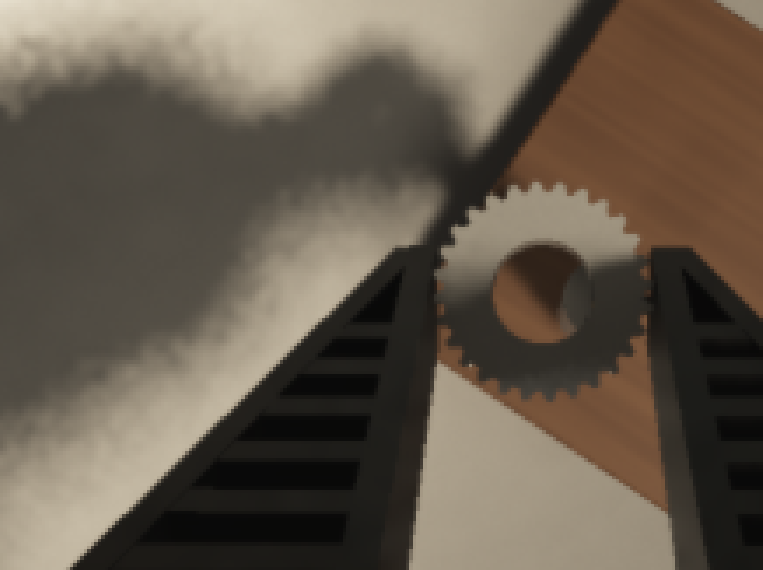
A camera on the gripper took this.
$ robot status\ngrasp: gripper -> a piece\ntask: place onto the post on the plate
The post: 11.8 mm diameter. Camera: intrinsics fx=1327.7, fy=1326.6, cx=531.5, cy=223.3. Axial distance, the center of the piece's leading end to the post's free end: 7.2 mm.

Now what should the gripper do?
Move the piece 8.7 mm to the right. Then guide it straight on.
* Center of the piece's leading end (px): [543, 294]
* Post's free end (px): [605, 299]
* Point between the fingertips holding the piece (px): [543, 295]
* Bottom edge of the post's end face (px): [605, 340]
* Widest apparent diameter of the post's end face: 83 px
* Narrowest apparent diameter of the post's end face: 82 px
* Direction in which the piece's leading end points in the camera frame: [0.01, 0.10, 0.99]
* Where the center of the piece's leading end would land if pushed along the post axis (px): [543, 296]
